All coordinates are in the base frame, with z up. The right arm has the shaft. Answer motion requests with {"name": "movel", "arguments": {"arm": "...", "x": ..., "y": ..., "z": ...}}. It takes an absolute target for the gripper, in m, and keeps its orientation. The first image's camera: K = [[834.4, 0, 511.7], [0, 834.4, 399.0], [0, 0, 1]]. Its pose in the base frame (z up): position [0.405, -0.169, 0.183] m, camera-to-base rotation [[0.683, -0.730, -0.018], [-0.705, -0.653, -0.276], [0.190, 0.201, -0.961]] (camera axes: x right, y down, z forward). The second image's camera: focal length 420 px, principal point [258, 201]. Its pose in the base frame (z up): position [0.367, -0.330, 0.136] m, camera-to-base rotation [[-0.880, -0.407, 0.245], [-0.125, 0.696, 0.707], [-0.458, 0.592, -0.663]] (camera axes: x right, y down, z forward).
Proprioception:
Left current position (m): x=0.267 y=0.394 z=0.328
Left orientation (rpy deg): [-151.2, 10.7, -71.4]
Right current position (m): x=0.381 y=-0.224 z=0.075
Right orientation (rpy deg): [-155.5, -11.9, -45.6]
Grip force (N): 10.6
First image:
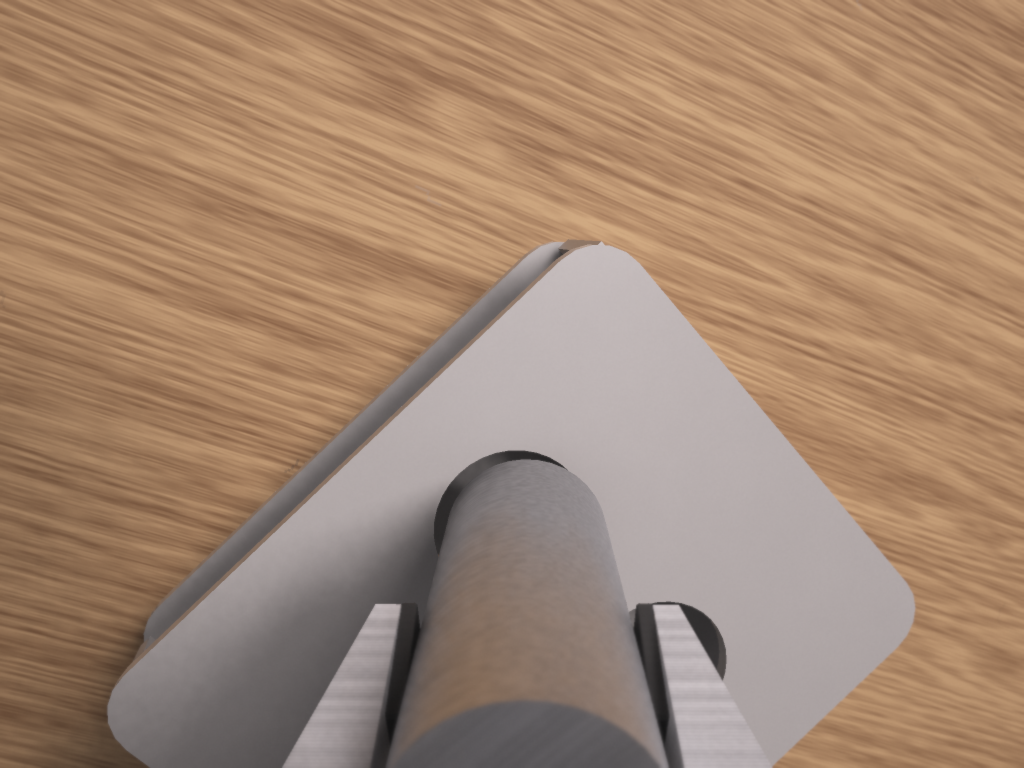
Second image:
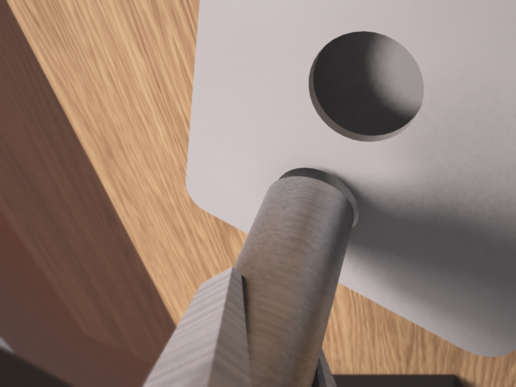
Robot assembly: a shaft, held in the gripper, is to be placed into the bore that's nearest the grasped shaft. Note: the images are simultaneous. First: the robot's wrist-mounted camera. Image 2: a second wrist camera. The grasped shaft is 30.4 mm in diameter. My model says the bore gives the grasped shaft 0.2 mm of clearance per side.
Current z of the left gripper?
0.328

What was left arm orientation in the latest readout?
[-151.2, 10.7, -71.4]

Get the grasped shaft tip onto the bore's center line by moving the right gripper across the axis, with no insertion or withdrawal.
{"name": "movel", "arguments": {"arm": "right", "x": 0.380, "y": -0.222, "z": 0.075}}

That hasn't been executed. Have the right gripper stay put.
{"name": "movel", "arguments": {"arm": "right", "x": 0.381, "y": -0.224, "z": 0.075}}
